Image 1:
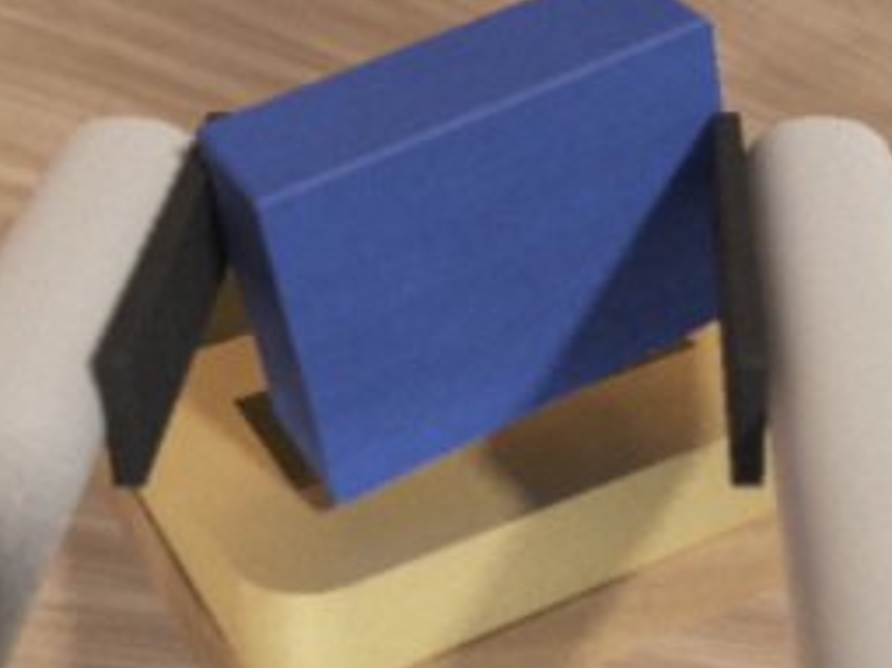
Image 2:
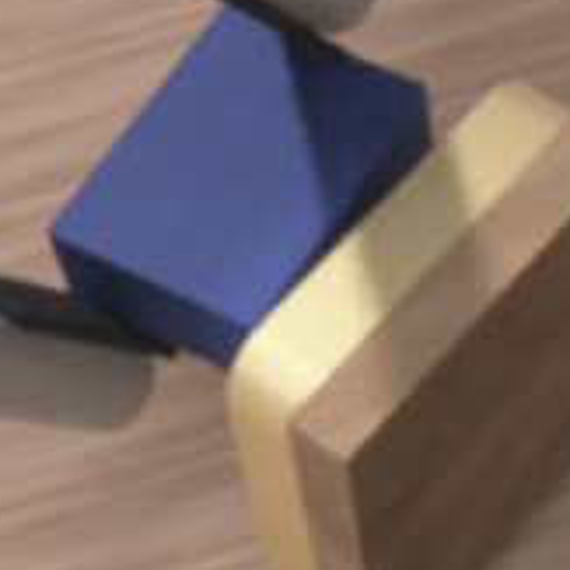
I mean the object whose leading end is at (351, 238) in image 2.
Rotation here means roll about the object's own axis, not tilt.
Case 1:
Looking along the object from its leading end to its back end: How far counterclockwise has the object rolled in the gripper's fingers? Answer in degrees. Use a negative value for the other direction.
-31
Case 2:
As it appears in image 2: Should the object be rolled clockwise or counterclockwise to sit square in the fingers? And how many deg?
counterclockwise, 31°
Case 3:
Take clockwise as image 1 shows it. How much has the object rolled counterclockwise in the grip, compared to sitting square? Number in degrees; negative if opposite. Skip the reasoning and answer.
31
